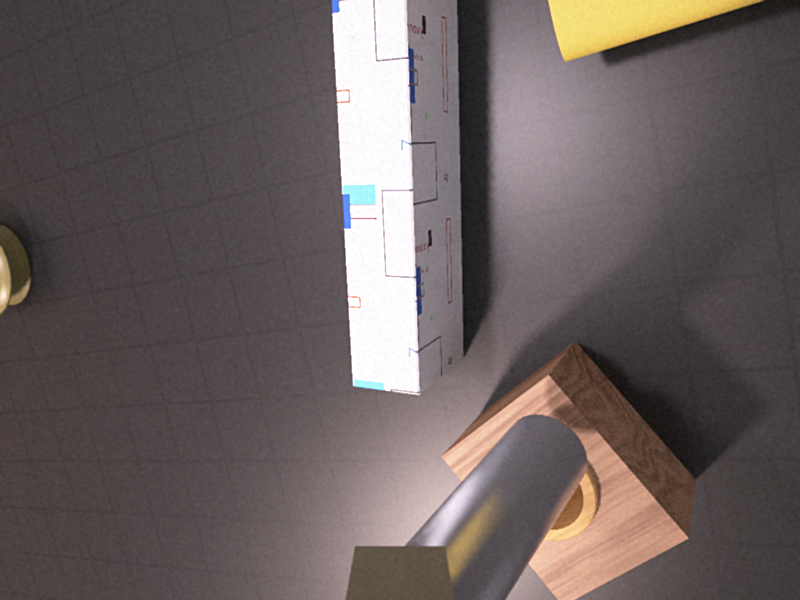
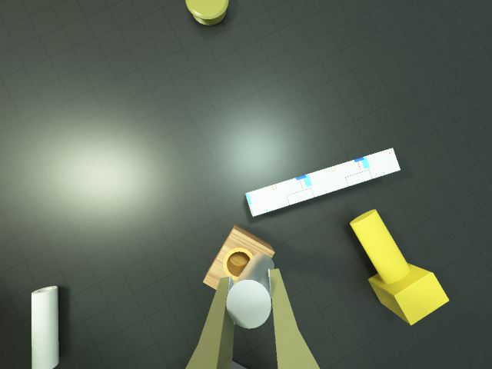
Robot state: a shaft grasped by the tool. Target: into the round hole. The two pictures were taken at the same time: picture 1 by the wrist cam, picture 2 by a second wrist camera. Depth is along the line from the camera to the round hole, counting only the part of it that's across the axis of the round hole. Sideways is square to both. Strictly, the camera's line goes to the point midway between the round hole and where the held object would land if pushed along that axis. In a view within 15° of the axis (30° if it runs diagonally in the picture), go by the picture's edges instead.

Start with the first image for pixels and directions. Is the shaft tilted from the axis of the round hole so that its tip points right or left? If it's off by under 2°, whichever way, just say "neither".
Right

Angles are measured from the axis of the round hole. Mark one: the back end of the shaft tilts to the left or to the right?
left

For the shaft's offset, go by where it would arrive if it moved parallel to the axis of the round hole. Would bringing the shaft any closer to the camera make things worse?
Yes

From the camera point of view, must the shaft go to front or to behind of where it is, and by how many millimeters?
To behind, 19.6 mm

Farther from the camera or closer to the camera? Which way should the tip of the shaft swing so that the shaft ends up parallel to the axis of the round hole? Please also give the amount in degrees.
Farther, 10°

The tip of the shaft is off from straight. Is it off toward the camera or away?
toward
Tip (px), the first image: (546, 452)
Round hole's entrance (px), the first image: (543, 493)
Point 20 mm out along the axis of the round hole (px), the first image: (524, 528)
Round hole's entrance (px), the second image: (239, 264)
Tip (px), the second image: (261, 266)
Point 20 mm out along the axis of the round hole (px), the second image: (238, 271)
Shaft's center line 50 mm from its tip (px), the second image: (255, 282)
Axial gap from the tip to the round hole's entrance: 13.7 mm
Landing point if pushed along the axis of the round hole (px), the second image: (260, 261)
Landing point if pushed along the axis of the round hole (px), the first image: (558, 432)

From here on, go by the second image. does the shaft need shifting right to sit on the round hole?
no

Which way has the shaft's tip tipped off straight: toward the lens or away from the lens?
Away from the lens, by 6°.

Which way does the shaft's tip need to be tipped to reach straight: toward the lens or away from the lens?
Toward the lens, by 6°.
